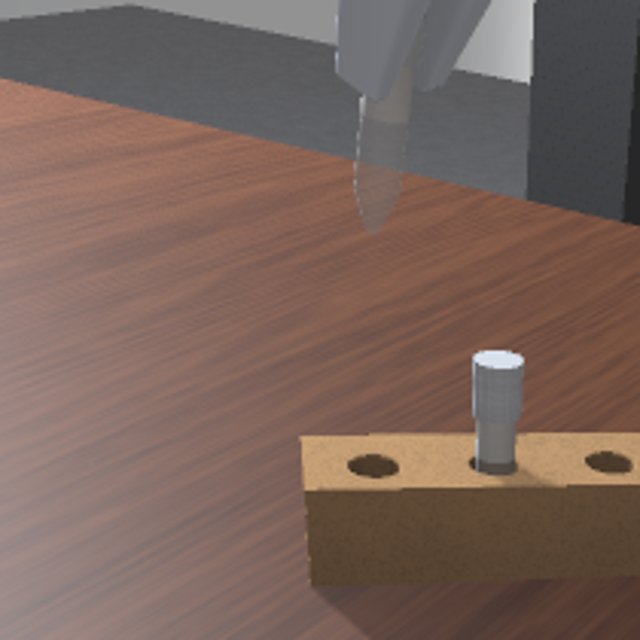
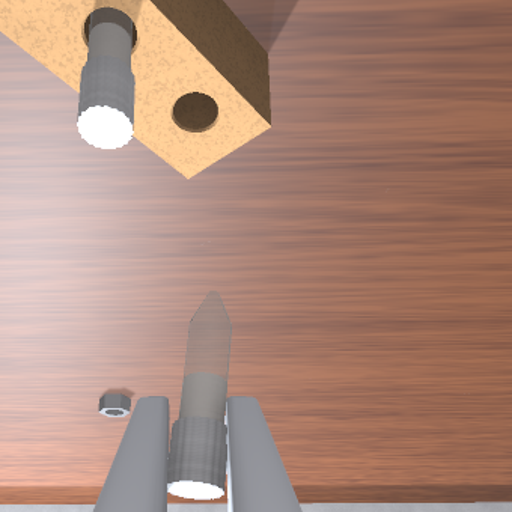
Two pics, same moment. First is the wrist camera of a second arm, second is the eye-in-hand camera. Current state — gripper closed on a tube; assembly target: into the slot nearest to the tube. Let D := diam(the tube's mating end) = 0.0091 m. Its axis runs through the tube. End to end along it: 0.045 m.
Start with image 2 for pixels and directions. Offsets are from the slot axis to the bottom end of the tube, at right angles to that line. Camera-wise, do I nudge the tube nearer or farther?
farther
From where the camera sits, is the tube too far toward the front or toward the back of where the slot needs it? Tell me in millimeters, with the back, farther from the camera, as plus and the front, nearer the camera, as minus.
-4 mm
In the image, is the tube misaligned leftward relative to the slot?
No
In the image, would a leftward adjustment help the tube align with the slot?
Yes
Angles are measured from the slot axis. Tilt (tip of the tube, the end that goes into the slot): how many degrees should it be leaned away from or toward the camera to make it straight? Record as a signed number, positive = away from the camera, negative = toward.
-5.7°
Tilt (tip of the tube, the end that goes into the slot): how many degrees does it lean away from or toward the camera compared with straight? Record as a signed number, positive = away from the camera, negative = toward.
5.7°
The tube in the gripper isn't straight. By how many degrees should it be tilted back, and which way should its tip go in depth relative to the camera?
5.7°, tip toward the camera
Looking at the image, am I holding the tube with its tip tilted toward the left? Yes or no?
No
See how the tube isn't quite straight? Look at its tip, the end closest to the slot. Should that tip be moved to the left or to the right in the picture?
Left
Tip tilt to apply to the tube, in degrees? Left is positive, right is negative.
+5.2°
